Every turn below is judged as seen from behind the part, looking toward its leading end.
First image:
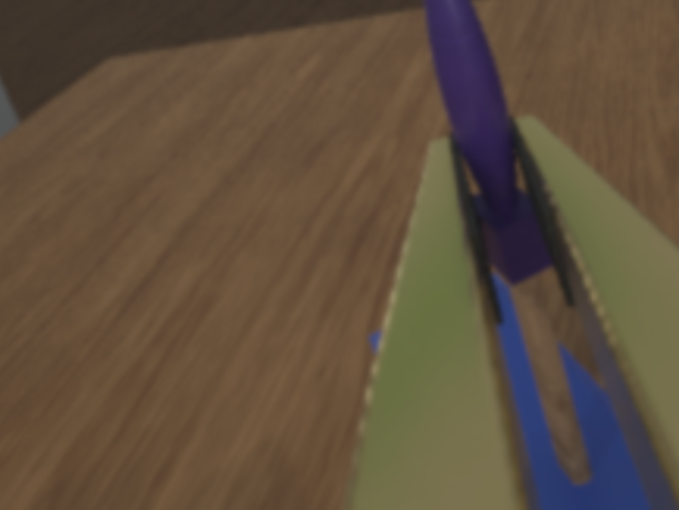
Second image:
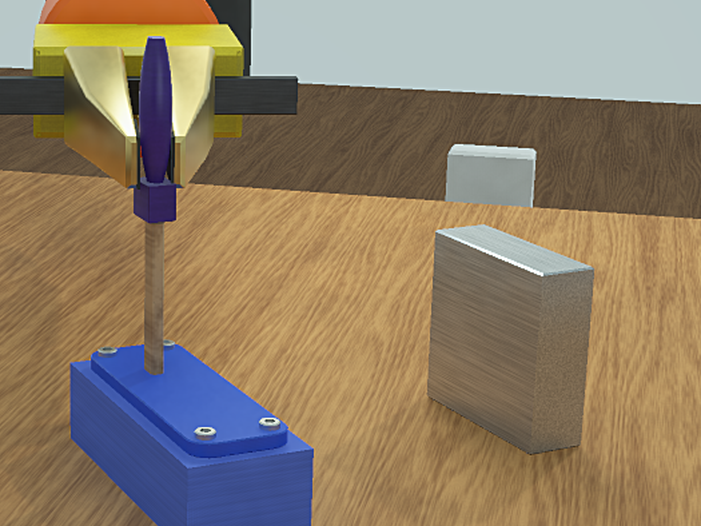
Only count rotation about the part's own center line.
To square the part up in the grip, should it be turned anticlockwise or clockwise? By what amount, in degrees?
clockwise, 19°
